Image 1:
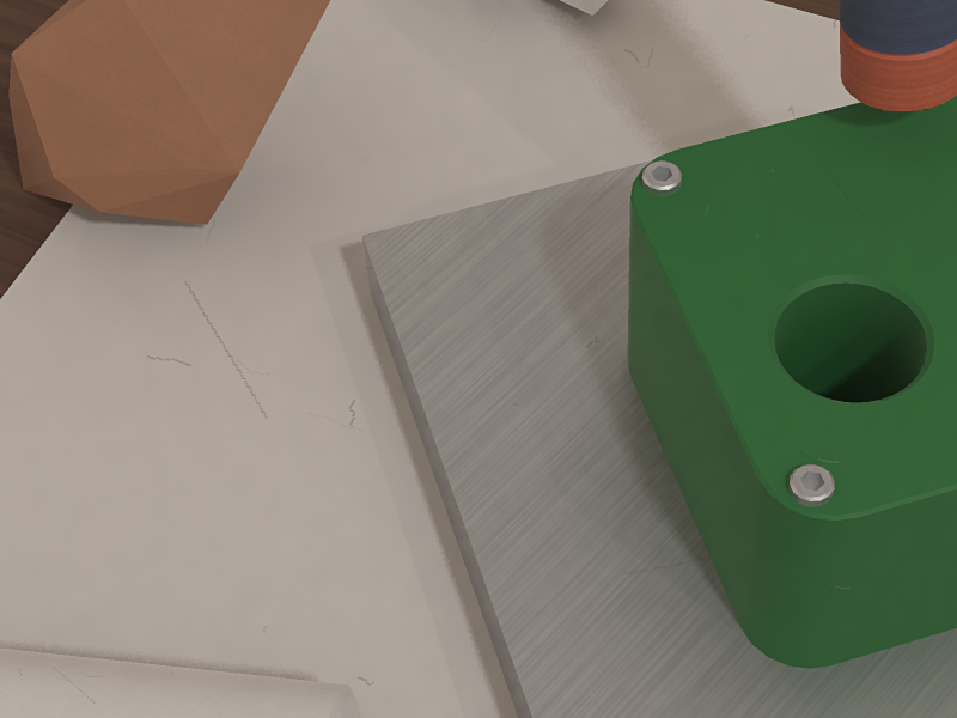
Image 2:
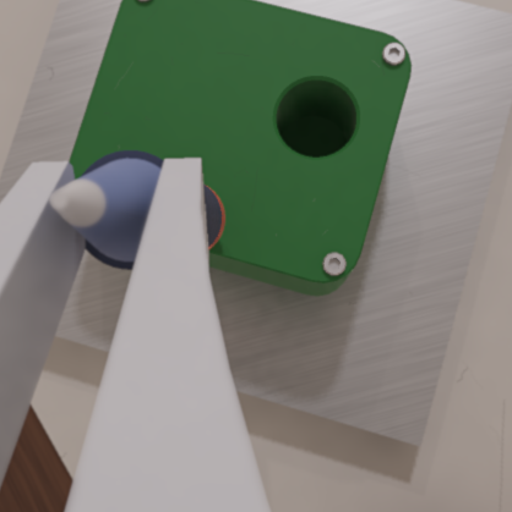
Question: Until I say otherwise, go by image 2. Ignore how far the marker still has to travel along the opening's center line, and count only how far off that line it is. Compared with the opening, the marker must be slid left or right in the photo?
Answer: Right
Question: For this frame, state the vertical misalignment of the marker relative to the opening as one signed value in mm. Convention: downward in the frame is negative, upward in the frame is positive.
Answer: -26.4 mm
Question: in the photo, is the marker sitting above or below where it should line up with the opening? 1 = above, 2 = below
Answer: 2
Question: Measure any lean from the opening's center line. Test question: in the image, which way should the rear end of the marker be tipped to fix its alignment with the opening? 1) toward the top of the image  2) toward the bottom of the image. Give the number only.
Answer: 1
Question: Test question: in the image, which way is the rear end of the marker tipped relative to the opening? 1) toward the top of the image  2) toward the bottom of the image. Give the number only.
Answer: 2
